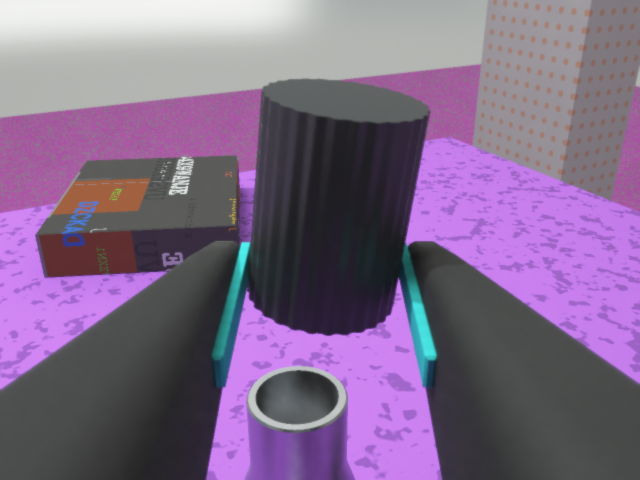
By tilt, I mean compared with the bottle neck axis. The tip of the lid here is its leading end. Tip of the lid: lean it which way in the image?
Right
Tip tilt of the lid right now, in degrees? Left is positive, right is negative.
+7°
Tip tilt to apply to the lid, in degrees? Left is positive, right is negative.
-7°
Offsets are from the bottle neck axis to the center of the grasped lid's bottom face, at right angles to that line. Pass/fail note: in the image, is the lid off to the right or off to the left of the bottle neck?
Off to the right
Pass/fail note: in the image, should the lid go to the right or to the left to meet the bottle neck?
To the left
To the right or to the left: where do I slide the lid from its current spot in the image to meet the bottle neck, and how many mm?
To the left, 4 mm
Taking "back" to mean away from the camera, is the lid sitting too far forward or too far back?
too far forward
